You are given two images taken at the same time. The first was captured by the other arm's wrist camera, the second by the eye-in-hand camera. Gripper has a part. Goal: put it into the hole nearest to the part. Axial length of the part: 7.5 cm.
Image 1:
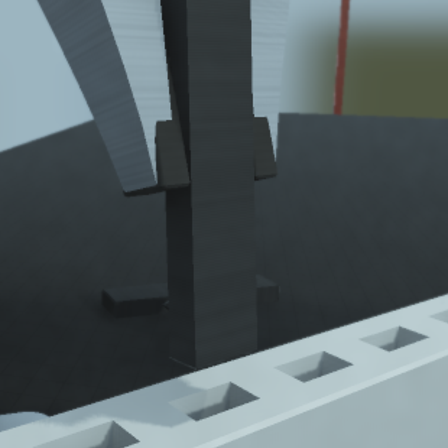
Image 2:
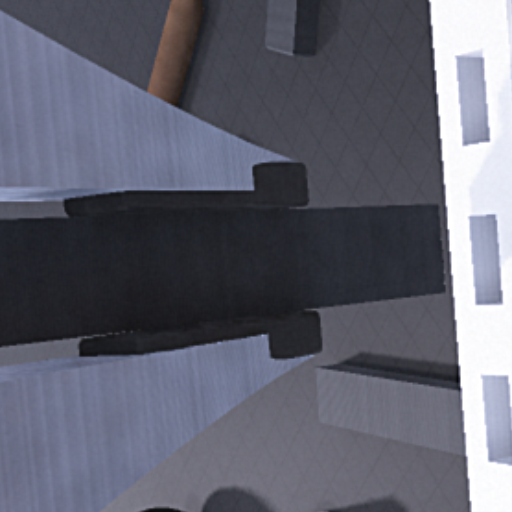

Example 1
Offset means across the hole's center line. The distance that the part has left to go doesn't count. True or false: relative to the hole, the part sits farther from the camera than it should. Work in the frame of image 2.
True
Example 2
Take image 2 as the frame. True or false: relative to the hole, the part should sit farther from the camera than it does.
False
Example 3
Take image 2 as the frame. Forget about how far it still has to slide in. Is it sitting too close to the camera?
No
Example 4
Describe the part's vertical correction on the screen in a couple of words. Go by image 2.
Move it down
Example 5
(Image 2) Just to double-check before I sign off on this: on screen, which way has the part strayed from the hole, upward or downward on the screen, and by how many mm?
Upward, 2.7 mm
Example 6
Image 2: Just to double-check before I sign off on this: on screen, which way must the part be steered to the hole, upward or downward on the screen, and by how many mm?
Downward, 2.7 mm
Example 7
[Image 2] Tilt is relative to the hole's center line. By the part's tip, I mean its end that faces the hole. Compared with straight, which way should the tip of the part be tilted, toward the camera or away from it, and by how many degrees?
Toward the camera, 6°
